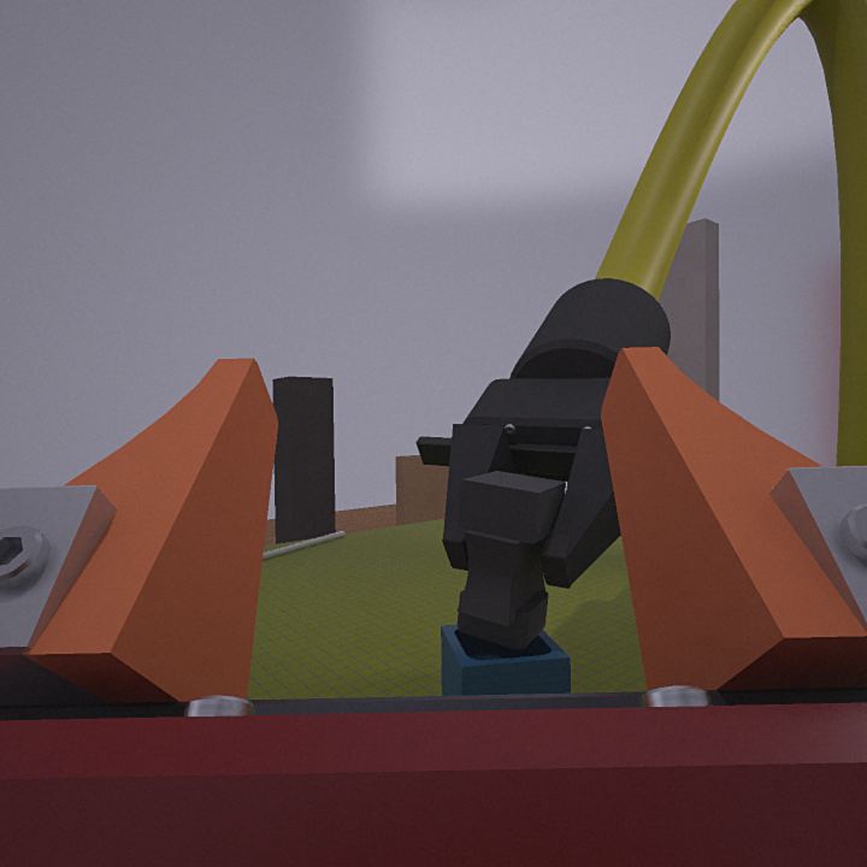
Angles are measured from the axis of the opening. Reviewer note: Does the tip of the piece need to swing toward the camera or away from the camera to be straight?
The tip needs to swing 3° toward the camera.
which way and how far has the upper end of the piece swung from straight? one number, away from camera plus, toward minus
-3°
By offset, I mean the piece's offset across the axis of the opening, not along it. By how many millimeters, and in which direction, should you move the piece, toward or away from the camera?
3.4 mm toward the camera
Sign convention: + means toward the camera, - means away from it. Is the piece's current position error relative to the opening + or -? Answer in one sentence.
The error is -.
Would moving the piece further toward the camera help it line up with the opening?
Yes
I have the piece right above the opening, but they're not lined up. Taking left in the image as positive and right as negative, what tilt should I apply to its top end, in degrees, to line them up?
6°
